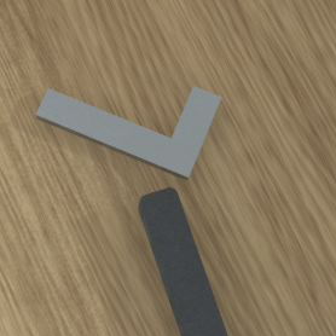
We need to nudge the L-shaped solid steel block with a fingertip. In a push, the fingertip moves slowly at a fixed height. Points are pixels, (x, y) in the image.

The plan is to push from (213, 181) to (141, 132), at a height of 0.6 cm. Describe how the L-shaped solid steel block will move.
It slides along with almost no turn.
